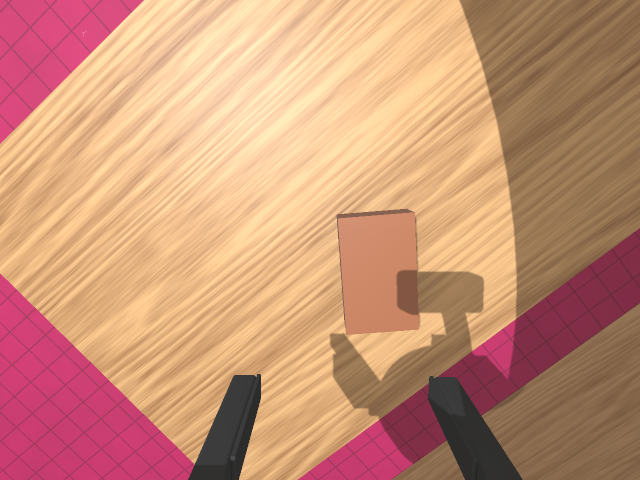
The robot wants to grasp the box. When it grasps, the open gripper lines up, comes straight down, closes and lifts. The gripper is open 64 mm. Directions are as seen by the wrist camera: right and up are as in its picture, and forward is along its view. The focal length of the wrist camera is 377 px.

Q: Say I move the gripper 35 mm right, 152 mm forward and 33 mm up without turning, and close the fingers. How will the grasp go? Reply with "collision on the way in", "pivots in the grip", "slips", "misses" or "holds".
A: holds

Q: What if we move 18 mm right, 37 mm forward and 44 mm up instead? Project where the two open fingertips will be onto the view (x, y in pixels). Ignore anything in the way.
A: (309, 263) and (443, 264)

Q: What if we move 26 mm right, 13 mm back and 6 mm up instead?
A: (330, 383) and (515, 385)

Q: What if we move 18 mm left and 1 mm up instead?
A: (214, 383) and (381, 385)

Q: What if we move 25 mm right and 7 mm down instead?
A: (327, 403) and (494, 405)
